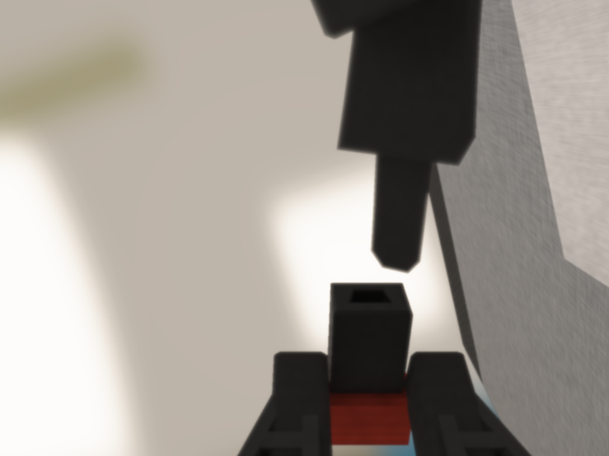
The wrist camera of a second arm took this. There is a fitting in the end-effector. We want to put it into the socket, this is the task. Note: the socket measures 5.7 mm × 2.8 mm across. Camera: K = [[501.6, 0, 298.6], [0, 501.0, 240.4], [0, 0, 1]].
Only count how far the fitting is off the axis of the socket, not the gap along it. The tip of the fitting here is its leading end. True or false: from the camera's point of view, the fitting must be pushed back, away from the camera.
True

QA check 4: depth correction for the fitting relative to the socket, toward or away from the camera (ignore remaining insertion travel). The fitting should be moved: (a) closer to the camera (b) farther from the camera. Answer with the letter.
b

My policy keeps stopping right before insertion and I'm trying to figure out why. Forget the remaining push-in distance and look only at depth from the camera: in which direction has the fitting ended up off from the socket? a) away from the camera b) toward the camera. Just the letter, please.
b

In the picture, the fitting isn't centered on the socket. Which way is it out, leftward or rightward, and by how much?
Rightward, 2.8 mm

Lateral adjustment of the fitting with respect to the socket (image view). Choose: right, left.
Left

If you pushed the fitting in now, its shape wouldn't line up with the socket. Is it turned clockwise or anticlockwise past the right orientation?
It's turned clockwise past it.
